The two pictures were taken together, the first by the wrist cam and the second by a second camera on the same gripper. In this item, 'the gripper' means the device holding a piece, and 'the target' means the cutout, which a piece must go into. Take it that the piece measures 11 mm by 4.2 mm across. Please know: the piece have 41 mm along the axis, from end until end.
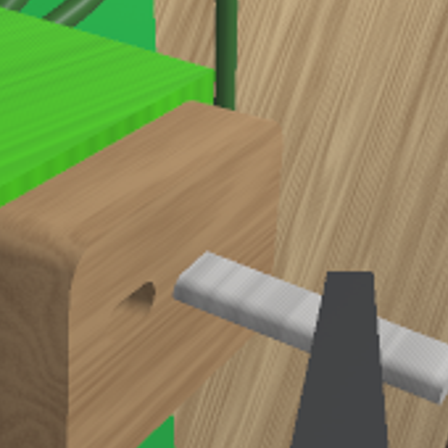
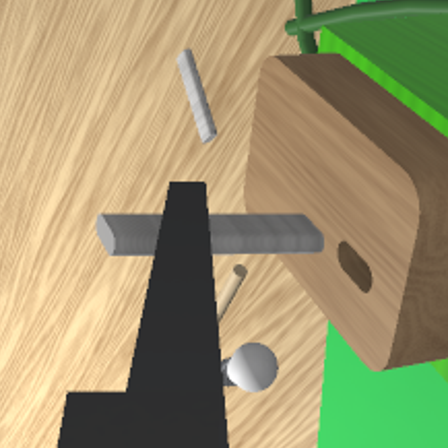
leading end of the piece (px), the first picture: (191, 275)
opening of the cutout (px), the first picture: (131, 311)
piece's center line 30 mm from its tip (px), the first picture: (380, 349)
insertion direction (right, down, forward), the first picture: [-0.92, -0.24, 0.30]
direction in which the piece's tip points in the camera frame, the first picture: [-0.91, -0.33, 0.24]
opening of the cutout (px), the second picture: (354, 266)
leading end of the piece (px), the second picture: (310, 233)
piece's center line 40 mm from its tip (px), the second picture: (110, 234)
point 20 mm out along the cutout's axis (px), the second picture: (253, 280)
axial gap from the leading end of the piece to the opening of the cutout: 2.2 mm
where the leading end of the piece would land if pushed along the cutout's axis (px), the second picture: (320, 232)
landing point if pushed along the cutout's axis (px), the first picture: (178, 271)
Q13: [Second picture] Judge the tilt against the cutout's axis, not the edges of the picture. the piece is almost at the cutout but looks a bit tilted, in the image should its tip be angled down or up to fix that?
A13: its tip should be angled up.
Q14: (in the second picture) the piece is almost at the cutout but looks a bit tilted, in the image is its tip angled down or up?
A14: its tip is angled down.
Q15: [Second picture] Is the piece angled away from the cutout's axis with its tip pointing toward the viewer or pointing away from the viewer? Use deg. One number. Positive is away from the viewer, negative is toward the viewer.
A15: 3
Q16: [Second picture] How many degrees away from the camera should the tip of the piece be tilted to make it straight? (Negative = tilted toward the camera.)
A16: -3°
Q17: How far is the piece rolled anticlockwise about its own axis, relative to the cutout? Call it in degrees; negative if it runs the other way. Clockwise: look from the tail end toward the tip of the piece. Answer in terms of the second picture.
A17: 3
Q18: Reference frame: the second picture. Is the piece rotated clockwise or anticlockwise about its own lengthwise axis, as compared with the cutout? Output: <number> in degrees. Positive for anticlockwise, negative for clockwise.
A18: 3
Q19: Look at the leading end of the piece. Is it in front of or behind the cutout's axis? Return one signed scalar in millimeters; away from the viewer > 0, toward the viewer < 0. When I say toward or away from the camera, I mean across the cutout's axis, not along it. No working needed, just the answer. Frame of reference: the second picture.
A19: 10.8
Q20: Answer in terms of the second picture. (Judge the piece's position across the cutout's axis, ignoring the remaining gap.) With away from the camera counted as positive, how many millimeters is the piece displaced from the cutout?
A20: 10.8 mm
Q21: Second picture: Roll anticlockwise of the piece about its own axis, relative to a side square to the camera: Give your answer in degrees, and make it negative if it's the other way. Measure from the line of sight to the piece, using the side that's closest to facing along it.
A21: -28
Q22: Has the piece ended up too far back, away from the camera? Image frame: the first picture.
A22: Yes
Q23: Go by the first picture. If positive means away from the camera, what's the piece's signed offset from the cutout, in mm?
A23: +10.7 mm
